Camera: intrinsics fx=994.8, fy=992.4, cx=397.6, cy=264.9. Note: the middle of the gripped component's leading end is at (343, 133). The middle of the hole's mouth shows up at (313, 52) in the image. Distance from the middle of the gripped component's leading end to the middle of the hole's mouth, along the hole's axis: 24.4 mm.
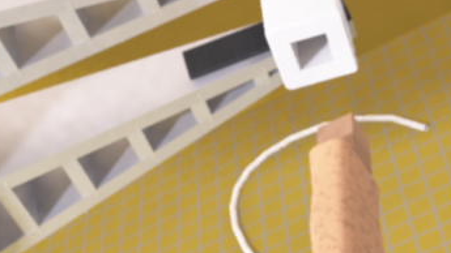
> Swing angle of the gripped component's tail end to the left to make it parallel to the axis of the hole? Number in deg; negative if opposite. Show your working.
Leading end at (343, 133)
20 mm back along its center line: (347, 214)
If it were straight, that would be at (359, 217)
The difference has a component of 12.2 px to the left
At about 6.51 px/mm, that's 12.2 / 6.51 = 1.9 mm
Its tail end leans asin(1.9 / 20) = 5° that way, so its leading end points to the right
=> -5
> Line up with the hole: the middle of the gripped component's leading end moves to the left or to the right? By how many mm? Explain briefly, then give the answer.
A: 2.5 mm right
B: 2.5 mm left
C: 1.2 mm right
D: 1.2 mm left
Leading end at (343, 133), hole at (313, 52)
Gap along the axis ≈ 24.4 mm
Pushed straight in, it lands at (326, 46)
Its miss has a component of 13.6 px to the right
Scale that way ≈ 5.46 px/mm
Offset = 13.6 / 5.46 = 2.5 mm
=> B
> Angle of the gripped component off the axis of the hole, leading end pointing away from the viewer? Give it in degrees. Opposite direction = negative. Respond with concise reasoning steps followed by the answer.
Leading end at (343, 133)
20 mm back along its center line: (347, 214)
If it were straight, that would be at (359, 217)
The difference has a component of 4.9 px toward the viewer
At about 4.52 px/mm, that's 4.9 / 4.52 = 1.1 mm
Its tail end leans asin(1.1 / 20) = 3° that way, so its leading end points away from the viewer
=> 3
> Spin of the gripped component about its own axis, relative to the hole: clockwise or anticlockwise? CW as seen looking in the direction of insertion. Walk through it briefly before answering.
Across its leading end, its midline runs from (326, 140) to (360, 125)
Matched to the hole, that would run from (324, 137) to (362, 128)
So it's rolled about 13° anticlockwise
=> anticlockwise
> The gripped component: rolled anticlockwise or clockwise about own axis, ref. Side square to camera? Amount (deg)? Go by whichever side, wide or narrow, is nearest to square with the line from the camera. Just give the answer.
anticlockwise, 26 degrees
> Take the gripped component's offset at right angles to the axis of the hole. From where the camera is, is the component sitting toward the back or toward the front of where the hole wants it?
front
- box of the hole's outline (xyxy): [290, 33, 335, 71]
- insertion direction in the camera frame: [-0.16, -0.74, 0.65]
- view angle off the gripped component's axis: 38 degrees
